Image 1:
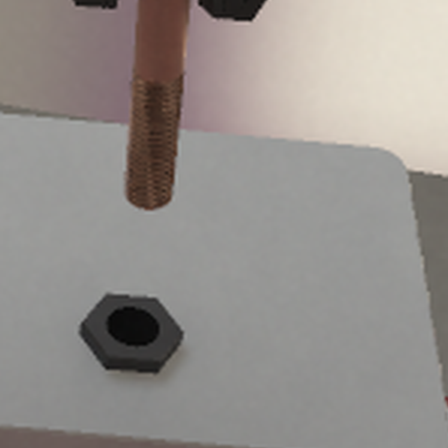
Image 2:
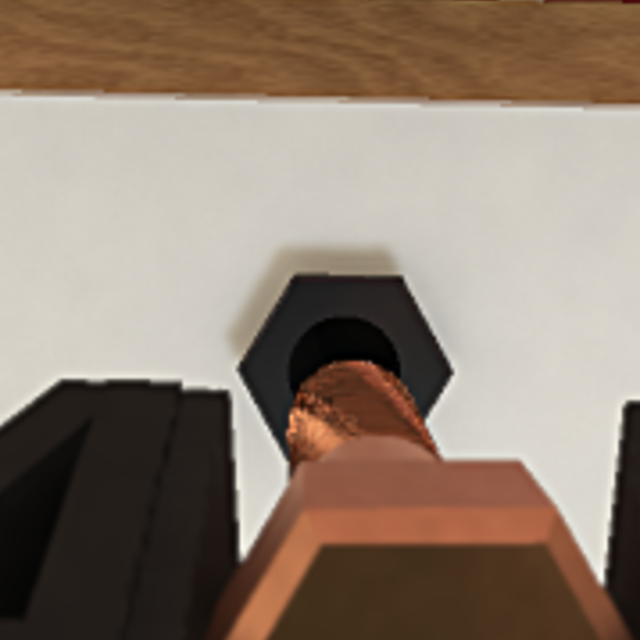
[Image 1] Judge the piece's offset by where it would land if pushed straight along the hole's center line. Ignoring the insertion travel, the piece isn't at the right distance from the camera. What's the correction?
Move it farther from the camera.
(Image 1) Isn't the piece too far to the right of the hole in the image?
No
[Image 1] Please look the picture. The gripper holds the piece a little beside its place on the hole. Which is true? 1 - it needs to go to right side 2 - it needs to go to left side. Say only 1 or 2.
1
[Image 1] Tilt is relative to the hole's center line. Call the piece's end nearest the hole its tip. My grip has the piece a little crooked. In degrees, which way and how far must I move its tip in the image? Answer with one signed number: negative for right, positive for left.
5°
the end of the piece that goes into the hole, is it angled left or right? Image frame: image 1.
right
